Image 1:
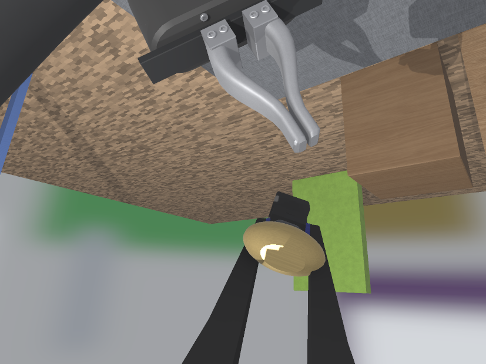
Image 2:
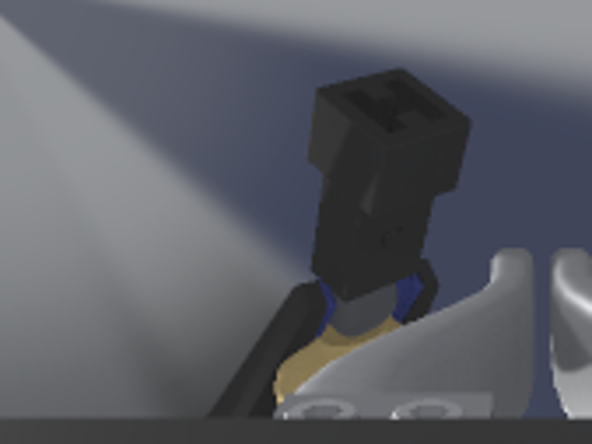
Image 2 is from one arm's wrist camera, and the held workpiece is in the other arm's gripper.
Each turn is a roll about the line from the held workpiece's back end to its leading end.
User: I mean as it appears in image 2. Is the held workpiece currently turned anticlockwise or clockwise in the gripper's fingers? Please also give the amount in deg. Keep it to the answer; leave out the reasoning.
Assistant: Anticlockwise, 13 deg
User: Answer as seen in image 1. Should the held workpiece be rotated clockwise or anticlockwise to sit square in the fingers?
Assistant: Anticlockwise
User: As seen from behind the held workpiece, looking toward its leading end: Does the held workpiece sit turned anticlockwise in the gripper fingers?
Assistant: No
